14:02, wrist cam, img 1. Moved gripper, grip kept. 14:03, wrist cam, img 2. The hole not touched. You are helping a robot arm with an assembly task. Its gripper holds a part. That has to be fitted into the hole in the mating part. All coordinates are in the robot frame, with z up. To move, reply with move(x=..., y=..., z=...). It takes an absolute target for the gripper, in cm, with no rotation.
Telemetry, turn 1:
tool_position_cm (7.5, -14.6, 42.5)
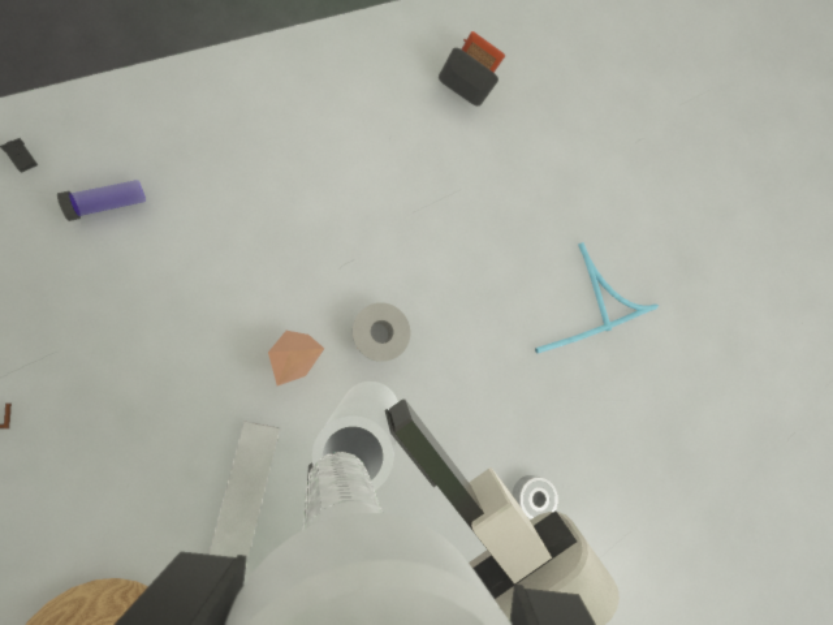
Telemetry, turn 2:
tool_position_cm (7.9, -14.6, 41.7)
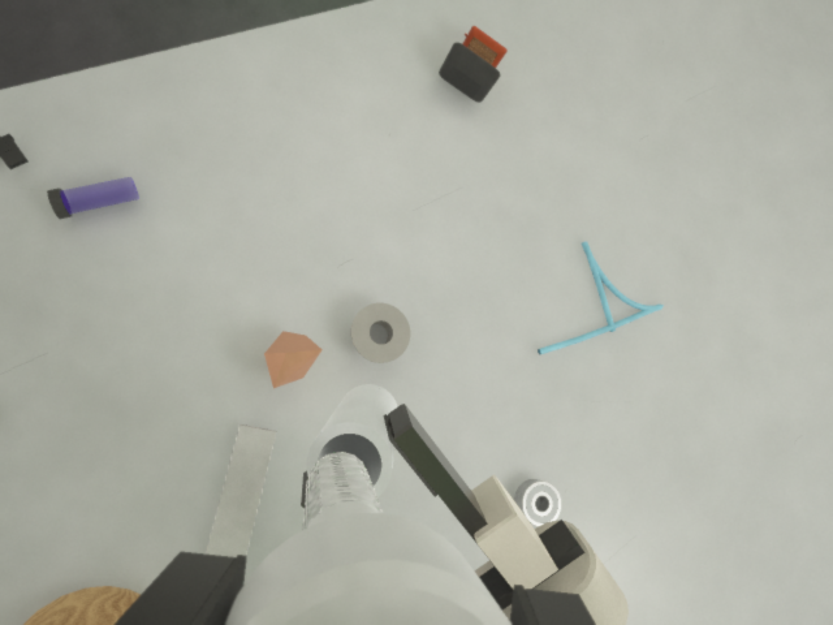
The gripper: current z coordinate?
41.7 cm
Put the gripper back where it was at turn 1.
move(x=7.5, y=-14.6, z=42.5)
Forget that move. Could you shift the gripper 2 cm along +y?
move(x=7.9, y=-12.6, z=41.7)
